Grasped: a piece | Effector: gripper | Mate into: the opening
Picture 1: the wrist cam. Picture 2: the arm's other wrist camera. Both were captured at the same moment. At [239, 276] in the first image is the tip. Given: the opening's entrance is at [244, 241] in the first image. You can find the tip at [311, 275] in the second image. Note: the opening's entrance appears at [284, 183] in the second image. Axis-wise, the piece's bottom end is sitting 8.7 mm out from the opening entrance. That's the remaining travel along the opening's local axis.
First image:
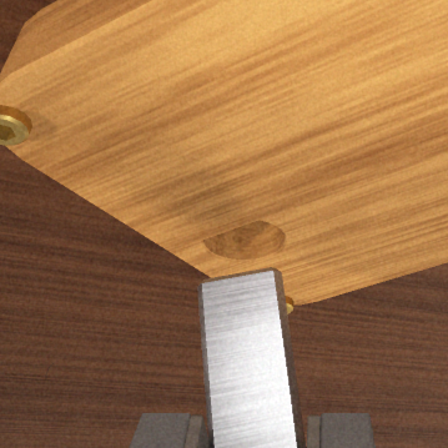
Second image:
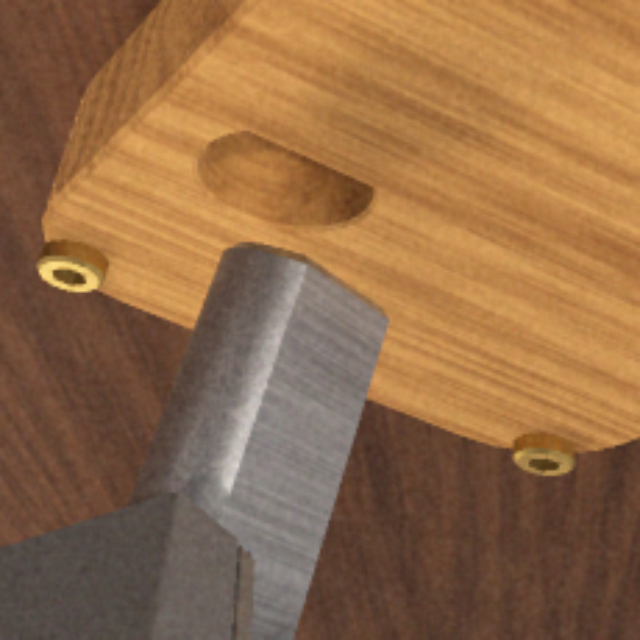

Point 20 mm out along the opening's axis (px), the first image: [240, 356]
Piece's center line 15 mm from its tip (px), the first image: [250, 375]
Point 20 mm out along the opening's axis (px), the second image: [238, 433]
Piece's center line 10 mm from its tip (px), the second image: [265, 412]
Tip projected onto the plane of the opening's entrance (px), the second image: [327, 174]
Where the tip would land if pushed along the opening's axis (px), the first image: [241, 229]
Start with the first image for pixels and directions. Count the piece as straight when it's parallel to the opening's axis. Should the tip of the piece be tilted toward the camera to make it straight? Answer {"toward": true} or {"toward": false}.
{"toward": false}
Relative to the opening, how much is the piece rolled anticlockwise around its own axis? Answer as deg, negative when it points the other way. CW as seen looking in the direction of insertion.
-28
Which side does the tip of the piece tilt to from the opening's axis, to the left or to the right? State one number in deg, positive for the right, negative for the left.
-9
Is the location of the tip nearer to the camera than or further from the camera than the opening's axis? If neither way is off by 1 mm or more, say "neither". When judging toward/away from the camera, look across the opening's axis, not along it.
Nearer
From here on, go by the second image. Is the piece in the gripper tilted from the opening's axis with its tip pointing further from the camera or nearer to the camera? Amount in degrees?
16° nearer
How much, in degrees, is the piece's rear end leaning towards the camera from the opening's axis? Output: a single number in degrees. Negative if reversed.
-16
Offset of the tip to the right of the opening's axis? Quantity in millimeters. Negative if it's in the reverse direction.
3.3
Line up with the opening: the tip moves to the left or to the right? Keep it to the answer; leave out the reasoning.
Left
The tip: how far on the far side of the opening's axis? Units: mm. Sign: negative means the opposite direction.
-2.5
